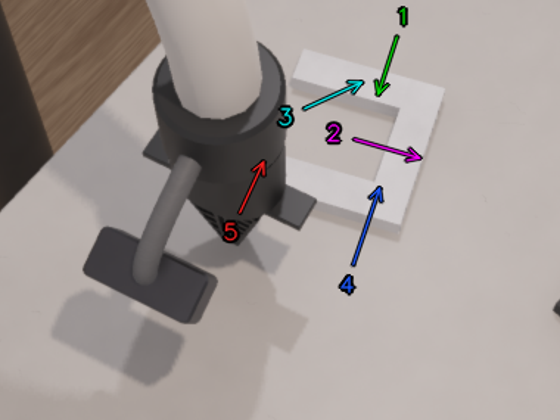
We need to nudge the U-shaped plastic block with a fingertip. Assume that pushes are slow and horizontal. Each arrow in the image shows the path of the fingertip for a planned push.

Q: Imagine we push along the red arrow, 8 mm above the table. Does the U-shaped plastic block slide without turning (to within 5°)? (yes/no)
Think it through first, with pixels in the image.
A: The push goes from [239, 213] to [263, 162].
In the image, it goes mostly up.
The center of mass is at [362, 142].
The push's line passes left of the center of mass.
Pushing up, left of the center of mass, turns it clockwise.
Answer: no
